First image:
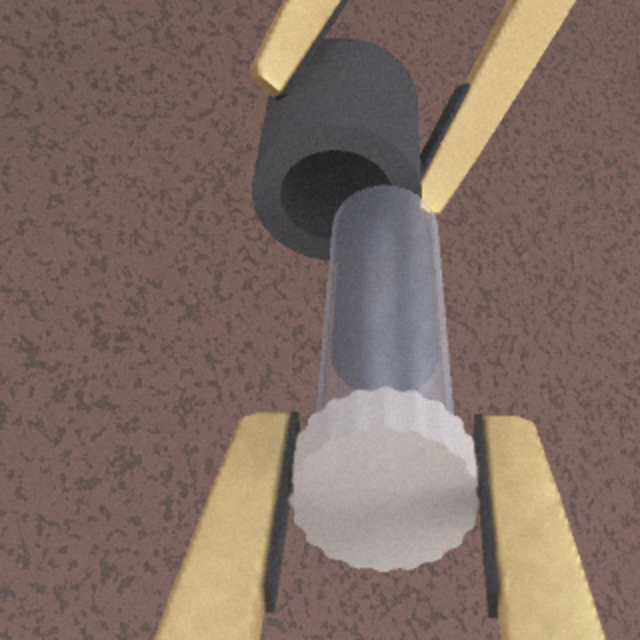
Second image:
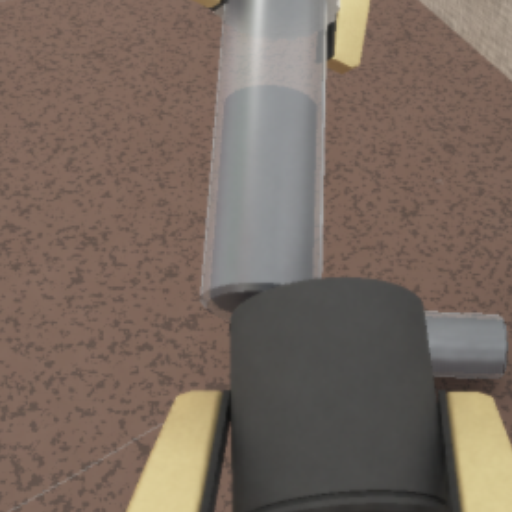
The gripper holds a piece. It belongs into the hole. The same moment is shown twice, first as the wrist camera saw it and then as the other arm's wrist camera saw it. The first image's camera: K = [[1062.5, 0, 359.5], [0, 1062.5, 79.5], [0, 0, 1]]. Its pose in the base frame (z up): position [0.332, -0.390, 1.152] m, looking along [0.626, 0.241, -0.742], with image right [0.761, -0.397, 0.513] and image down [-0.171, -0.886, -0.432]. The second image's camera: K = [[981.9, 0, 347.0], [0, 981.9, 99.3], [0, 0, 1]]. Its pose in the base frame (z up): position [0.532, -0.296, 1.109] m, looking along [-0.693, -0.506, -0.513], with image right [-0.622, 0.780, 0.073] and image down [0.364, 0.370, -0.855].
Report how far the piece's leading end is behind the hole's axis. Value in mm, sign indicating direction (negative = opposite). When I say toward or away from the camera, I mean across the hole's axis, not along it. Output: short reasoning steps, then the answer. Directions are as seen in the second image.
The second image: tip at [260, 308], hole at [327, 319]
The first image: tip at [385, 228], hole at [336, 196]
Let g be the gap along the axis, d the offset away from the second image's camera, and s the offset to the right in the second image
s ≈ -10.0 mm
In the second image it looks 2.4 mm out along the axis: 0.92 g - 0.38 d - 0.01 s = 2.4
In the first image it looks 5.0 mm out along the axis: 0.61 g + 0.64 d - 0.47 s = 5.0
Solving: g = 1.9 mm, d = -1.4 mm
Final answer: -1.4
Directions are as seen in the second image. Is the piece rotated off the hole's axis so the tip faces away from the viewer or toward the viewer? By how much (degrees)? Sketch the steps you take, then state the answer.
Tip at [260, 308]
50 mm back along its center line: [274, 32]
If it were straight, that would be at [252, 49]
The difference has a component of 18.2 px toward the viewer
At about 3.5 px/mm, that's 18.2 / 3.5 = 5.2 mm
Its tail end leans asin(5.2 / 50) = 6° that way, so its tip points away from the viewer
Final answer: away, 6 deg
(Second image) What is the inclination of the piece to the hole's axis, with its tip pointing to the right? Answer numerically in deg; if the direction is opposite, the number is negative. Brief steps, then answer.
Tip at [260, 308]
50 mm back along its center line: [274, 32]
If it were straight, that would be at [252, 49]
The difference has a component of 23.6 px to the right
At about 5.61 px/mm, that's 23.6 / 5.61 = 4.2 mm
Its tail end leans asin(4.2 / 50) = 5° that way, so its tip points to the left
Final answer: -5
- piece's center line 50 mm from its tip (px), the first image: [384, 428]
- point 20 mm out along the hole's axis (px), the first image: [331, 273]
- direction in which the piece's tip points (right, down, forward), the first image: [0.02, -0.40, 0.92]
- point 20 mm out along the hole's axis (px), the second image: [318, 204]
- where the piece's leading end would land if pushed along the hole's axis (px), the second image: [260, 320]
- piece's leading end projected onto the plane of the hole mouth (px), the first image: [385, 221]
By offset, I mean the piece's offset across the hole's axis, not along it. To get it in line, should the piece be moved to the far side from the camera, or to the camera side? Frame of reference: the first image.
To the camera side, 5.2 mm.
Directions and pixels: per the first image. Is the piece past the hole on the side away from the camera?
Yes
